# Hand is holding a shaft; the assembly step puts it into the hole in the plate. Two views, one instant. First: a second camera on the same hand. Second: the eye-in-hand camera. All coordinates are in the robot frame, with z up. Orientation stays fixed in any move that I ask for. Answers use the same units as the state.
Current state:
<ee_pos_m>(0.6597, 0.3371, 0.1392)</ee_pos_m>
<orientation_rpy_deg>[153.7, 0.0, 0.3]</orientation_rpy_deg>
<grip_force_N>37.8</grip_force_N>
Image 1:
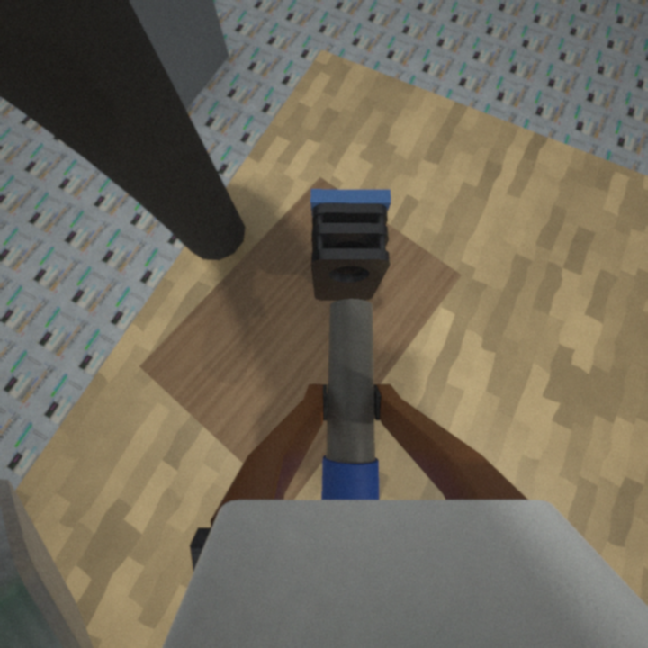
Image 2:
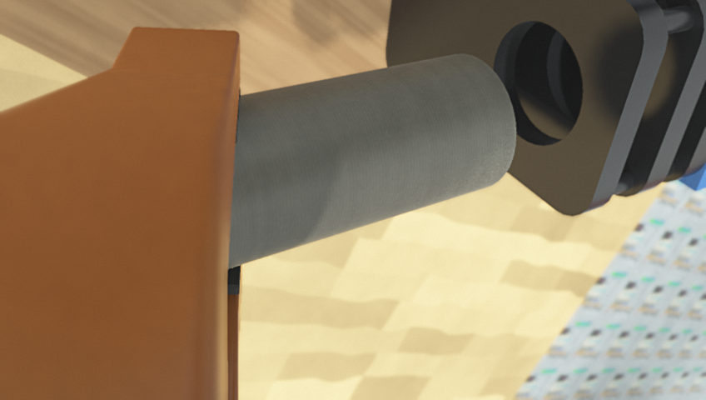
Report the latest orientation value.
[153.7, 0.0, 0.3]
